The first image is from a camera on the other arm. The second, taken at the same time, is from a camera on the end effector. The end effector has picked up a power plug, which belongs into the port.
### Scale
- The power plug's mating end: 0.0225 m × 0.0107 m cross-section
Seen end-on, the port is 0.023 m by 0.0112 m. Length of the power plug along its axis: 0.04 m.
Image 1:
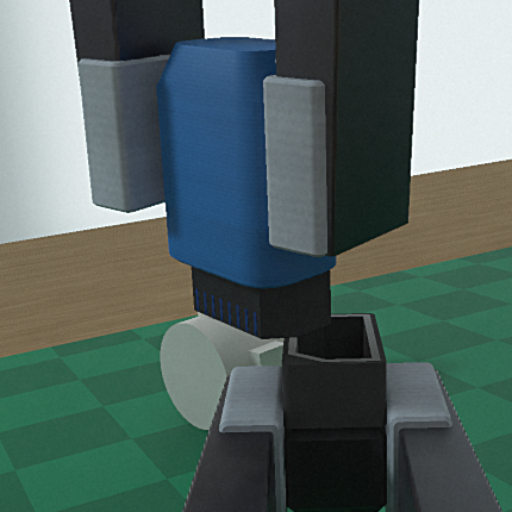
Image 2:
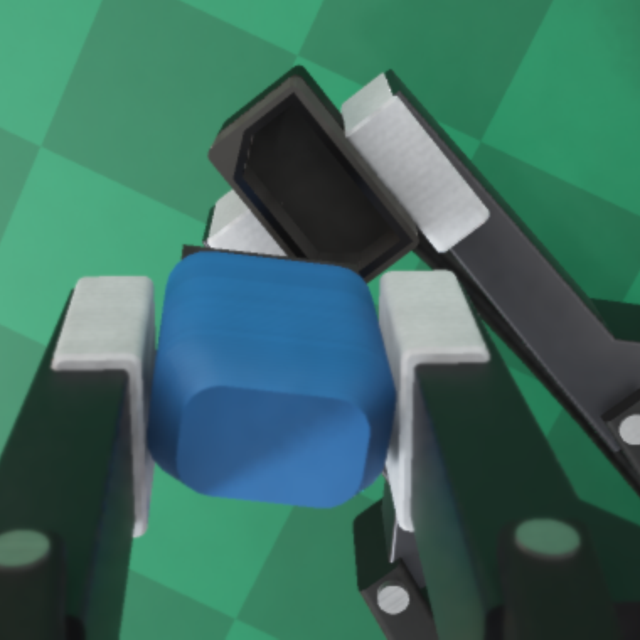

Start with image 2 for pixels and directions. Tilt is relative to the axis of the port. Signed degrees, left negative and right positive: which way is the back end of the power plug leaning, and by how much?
+4°
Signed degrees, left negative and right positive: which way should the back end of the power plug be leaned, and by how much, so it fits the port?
-4°
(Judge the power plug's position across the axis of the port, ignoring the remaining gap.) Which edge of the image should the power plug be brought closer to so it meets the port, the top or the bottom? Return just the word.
top
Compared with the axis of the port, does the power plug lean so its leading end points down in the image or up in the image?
Up
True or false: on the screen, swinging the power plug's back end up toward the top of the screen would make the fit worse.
False
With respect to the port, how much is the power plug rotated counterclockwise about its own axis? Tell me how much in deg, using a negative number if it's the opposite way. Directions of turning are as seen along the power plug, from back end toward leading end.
+44
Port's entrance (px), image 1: [332, 336]
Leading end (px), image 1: [253, 315]
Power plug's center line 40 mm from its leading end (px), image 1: [241, 46]
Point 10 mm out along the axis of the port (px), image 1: [330, 275]
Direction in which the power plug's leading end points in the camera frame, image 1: [0.02, 0.94, 0.33]
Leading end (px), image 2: [264, 292]
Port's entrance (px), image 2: [313, 198]
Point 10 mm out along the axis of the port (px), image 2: [311, 216]
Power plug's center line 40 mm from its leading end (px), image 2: [272, 445]
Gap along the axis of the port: 5.2 mm
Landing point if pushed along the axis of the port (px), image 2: [266, 280]
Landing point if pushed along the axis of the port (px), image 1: [255, 348]
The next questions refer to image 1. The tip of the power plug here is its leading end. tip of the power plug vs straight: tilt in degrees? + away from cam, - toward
+7°
